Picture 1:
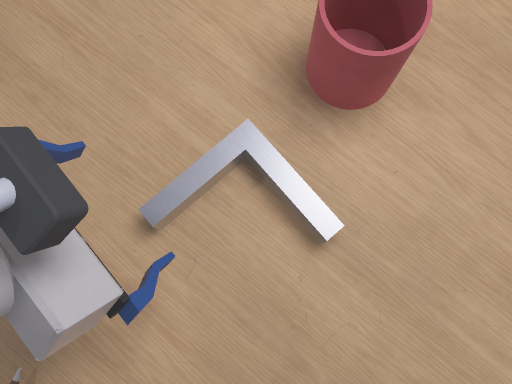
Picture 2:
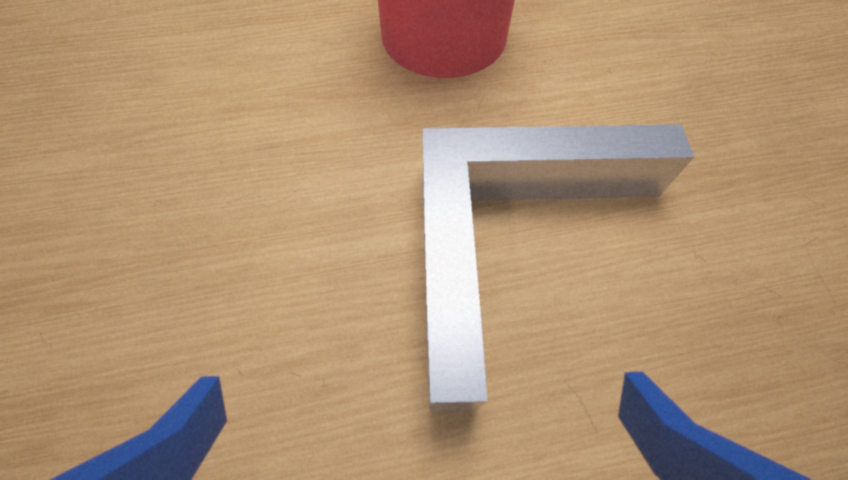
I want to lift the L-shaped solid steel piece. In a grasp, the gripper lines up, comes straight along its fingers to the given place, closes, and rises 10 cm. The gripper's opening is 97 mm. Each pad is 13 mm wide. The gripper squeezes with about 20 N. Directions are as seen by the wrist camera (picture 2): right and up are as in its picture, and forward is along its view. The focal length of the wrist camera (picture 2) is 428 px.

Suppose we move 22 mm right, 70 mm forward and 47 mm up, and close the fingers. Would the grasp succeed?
Yes
